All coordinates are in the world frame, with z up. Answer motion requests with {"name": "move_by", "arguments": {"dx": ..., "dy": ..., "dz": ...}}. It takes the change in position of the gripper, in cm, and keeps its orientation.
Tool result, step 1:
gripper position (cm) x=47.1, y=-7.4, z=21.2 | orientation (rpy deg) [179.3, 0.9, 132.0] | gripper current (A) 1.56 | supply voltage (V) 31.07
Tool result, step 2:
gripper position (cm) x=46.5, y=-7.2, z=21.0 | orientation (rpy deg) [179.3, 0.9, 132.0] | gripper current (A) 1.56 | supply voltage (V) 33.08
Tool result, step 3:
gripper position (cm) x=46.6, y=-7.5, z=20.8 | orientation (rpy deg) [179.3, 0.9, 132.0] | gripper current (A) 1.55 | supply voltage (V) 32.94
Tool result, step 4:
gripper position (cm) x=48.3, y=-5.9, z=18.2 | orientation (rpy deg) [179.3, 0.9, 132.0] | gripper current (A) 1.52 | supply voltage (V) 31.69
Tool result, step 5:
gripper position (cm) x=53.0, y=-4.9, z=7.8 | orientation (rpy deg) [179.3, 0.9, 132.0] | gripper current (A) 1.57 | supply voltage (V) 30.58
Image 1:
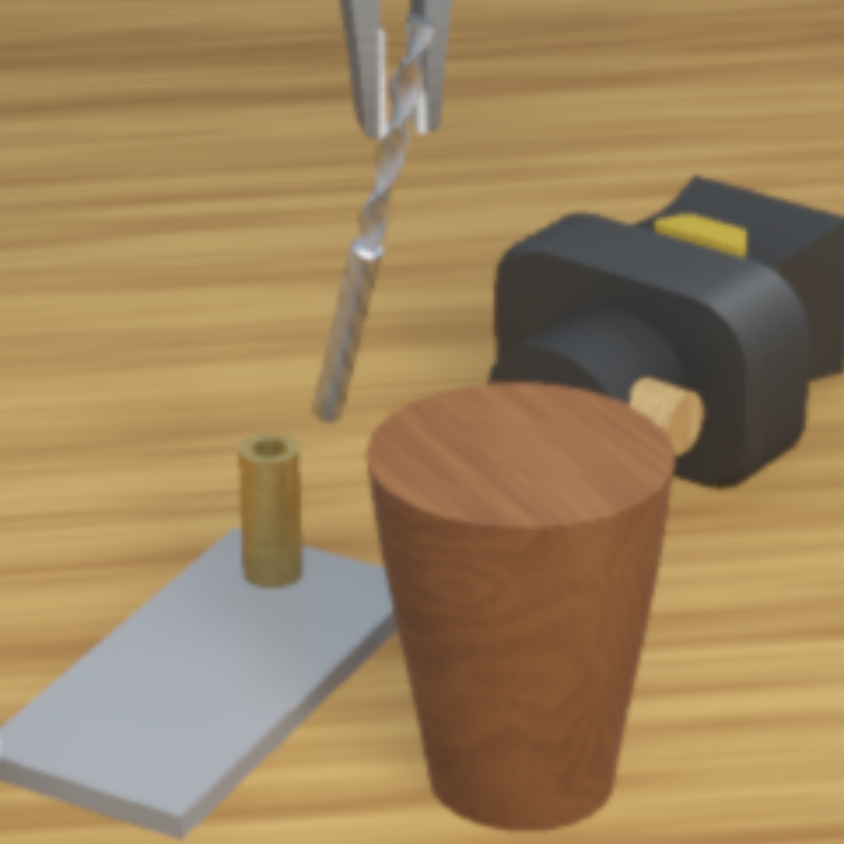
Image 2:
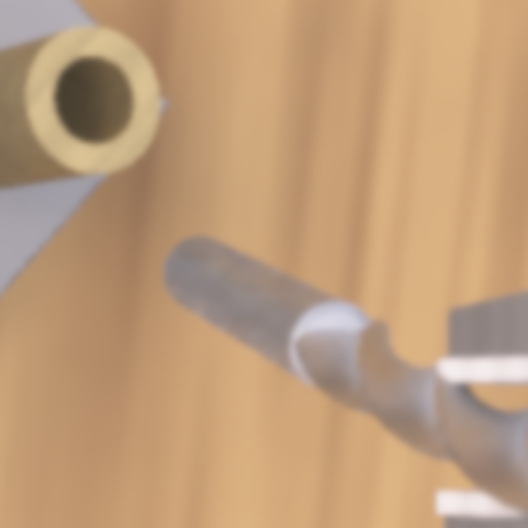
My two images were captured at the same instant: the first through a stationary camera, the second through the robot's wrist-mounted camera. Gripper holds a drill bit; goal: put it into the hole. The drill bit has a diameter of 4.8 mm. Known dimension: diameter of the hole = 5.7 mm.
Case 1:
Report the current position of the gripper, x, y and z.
x=53.0, y=-4.9, z=7.8
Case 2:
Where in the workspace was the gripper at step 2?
x=46.5, y=-7.2, z=21.0
